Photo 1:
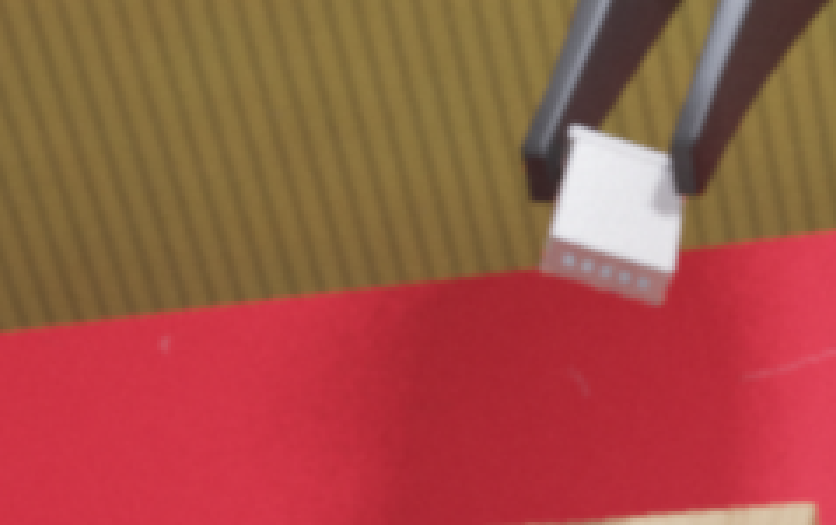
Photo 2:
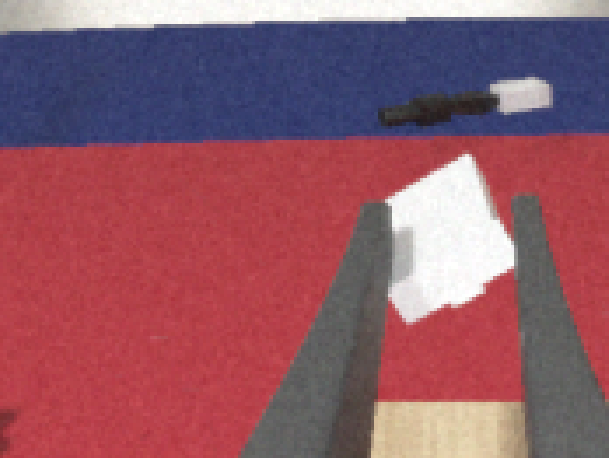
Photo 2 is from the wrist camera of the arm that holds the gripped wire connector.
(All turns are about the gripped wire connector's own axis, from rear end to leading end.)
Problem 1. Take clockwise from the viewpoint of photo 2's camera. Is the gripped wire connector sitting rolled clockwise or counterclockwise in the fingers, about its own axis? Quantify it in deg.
26° counterclockwise
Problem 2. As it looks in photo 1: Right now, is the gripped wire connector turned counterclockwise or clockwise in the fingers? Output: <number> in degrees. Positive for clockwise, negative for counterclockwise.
26
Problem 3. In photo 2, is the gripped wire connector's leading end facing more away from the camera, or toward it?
away
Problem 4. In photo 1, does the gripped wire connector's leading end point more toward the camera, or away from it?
toward
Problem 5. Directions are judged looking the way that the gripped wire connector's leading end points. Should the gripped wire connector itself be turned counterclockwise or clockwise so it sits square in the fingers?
clockwise
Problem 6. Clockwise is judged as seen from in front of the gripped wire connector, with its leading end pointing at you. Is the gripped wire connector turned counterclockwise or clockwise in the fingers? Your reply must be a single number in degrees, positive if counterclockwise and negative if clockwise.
-26
